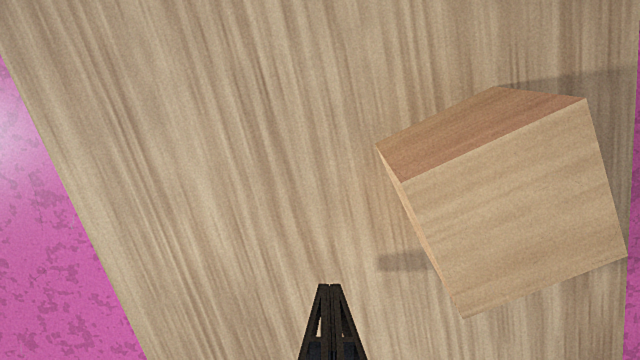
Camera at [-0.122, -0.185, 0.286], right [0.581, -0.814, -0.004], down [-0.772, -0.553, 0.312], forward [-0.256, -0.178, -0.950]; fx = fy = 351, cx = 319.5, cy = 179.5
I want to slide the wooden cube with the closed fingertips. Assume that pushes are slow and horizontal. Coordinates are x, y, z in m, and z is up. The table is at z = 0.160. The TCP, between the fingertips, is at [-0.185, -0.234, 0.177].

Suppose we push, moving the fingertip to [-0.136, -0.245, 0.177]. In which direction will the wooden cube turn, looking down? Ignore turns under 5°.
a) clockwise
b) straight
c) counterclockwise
b

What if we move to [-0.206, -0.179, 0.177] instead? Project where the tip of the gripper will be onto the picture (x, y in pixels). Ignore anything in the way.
[170, 256]
